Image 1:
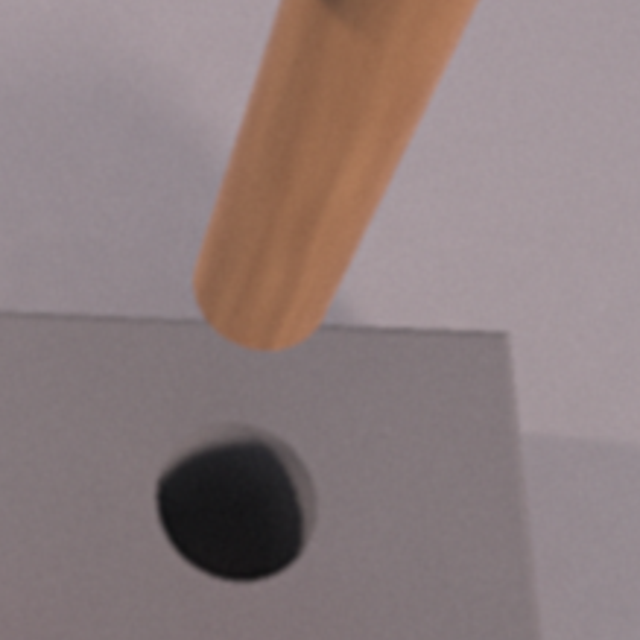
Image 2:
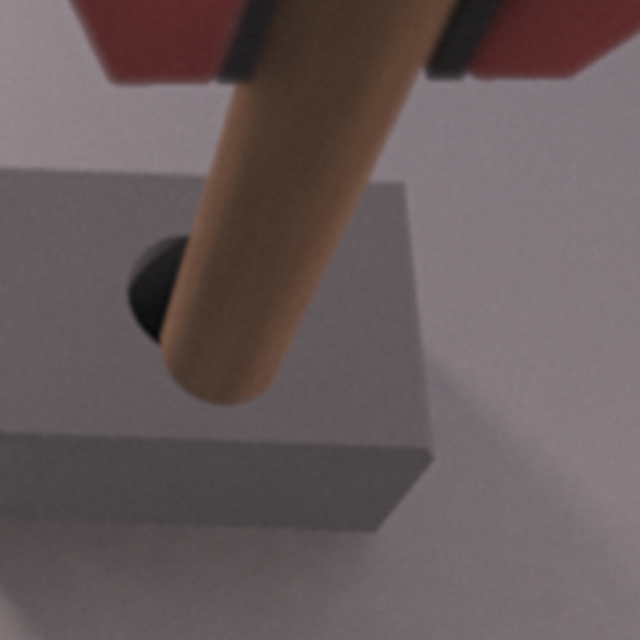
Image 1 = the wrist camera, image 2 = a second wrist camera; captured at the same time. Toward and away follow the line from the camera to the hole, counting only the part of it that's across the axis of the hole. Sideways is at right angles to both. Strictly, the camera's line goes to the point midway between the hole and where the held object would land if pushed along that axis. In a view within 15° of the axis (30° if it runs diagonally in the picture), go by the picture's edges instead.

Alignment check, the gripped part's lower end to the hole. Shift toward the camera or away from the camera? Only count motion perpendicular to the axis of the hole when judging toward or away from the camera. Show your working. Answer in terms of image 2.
Image 2: tip at (219, 353), hole at (193, 294)
Image 1: tip at (258, 292), hole at (236, 500)
Let g be the gap along the axis, d the offset away from image 2's camera, and s the offset to the right in image 2
s ≈ 4.0 mm
In image 2 it looks -4.0 mm out along the axis: 0.42 g + 0.91 d - 0.03 s = -4.0
In image 1 it looks 14.4 mm out along the axis: 0.31 g - 0.95 d - 0.1 s = 14.4
Solving: g = 14.4 mm, d = -10.9 mm
Answer: away
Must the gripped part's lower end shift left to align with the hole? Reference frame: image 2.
yes
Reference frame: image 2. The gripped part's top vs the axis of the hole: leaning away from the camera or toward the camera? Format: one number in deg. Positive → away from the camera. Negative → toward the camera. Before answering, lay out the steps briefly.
If it were straight, the gripped part would be seen about 23° from end-on
It's seen about 23° from end-on
Its top leans 23 - 23 = 0°
Answer: 0
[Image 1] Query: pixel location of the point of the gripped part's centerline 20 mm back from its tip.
(305, 175)
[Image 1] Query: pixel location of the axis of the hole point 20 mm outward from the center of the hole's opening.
(275, 418)
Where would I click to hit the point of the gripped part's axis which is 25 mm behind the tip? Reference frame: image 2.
(265, 230)
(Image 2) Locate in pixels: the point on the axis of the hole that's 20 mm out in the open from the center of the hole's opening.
(224, 201)
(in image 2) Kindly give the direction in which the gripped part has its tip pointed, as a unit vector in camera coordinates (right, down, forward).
[0.00, 0.49, 0.87]
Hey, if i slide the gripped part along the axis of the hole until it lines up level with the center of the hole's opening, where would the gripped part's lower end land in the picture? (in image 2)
(196, 410)
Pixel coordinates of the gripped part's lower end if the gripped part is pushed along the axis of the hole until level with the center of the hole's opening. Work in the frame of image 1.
(233, 358)
